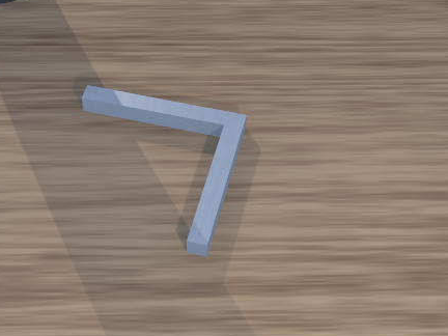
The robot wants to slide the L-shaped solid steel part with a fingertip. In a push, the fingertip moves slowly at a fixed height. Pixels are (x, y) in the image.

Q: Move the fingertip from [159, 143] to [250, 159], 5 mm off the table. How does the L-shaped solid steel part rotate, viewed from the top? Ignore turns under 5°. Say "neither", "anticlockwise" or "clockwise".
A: neither

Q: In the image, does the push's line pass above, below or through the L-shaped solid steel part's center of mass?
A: Through it

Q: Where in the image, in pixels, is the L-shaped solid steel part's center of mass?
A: [187, 146]

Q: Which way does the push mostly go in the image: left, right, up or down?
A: right
